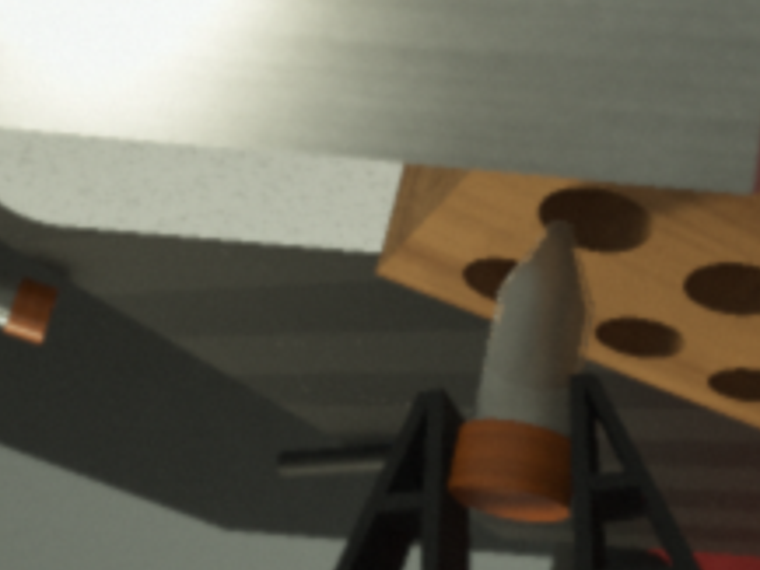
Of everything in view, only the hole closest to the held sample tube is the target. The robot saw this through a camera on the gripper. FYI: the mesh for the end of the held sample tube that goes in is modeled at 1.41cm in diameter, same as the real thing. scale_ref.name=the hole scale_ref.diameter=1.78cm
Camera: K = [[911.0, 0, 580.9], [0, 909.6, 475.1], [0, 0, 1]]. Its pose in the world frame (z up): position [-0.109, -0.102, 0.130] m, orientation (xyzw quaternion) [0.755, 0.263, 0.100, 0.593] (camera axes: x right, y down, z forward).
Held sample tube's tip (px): (561, 226)
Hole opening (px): (595, 221)
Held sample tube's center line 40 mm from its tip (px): (513, 476)
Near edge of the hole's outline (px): (602, 188)
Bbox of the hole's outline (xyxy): [537, 186, 653, 253]
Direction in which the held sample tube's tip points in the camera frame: [0.16, -0.95, 0.28]
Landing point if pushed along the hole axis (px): (562, 217)
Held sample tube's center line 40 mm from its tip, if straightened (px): (513, 476)
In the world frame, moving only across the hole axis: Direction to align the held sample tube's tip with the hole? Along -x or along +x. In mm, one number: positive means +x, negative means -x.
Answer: 4
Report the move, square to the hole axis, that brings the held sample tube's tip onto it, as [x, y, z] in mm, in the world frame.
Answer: [4.2, 2.8, 0.0]
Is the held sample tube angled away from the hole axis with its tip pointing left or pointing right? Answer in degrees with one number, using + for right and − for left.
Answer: 0
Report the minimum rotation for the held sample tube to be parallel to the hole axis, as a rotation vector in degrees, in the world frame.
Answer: [0, 0, 0]
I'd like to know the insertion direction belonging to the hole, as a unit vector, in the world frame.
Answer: [0.00, 0.00, -1.00]
